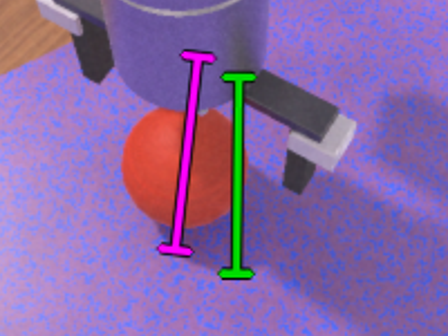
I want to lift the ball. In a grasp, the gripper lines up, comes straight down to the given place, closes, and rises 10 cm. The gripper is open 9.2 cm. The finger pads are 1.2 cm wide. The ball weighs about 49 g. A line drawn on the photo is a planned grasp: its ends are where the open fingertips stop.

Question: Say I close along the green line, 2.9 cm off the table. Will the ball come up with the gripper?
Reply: No.
